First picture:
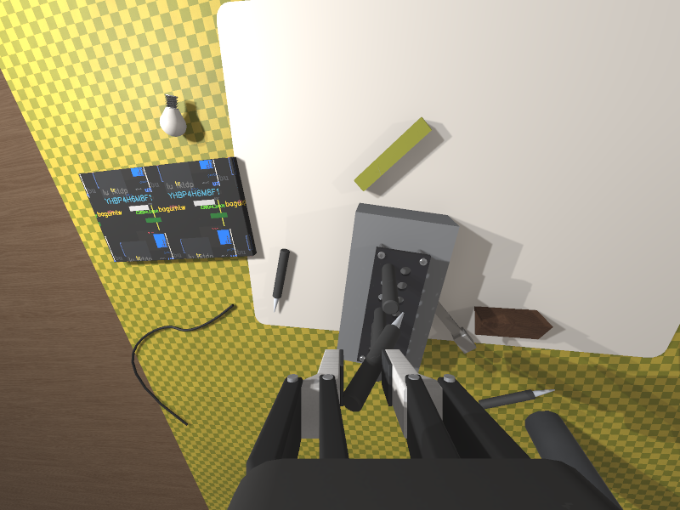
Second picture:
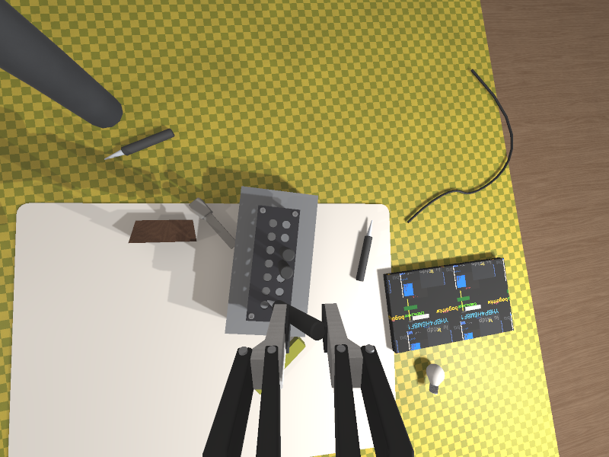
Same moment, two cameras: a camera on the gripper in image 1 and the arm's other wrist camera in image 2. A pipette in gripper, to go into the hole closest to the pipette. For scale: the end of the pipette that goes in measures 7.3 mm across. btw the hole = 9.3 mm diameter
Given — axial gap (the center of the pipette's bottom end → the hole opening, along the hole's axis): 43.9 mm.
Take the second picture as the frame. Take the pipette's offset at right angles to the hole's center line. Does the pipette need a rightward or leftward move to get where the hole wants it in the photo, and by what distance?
Leftward, 2.3 mm
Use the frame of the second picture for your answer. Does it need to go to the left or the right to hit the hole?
left
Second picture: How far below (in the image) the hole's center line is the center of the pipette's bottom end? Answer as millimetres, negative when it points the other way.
-0.2
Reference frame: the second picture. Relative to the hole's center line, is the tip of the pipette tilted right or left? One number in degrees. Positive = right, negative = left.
-20
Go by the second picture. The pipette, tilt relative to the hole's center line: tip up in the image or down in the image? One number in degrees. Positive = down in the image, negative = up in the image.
1
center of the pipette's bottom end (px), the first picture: x=403, y=313
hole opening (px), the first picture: x=402, y=286
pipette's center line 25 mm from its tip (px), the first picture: x=392, y=331
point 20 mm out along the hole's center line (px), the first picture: x=403, y=297
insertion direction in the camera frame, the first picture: [0.14, -0.35, 0.92]
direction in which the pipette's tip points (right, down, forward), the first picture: [0.48, -0.32, 0.82]
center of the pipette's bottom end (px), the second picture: x=267, y=300
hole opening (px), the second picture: x=265, y=291
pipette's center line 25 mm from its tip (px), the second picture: x=278, y=306
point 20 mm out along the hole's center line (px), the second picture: x=265, y=295
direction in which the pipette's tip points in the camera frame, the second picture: [-0.47, 0.05, 0.88]
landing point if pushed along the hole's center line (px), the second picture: x=268, y=291
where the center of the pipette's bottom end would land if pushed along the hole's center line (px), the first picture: x=399, y=286
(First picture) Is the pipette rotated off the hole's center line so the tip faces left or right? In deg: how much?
20 deg right
